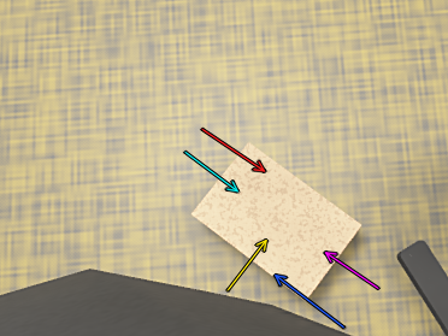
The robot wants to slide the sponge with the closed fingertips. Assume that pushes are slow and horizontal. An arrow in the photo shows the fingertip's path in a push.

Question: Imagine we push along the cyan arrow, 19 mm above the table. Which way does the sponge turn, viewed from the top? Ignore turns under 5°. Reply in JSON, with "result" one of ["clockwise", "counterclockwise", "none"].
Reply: {"result": "none"}
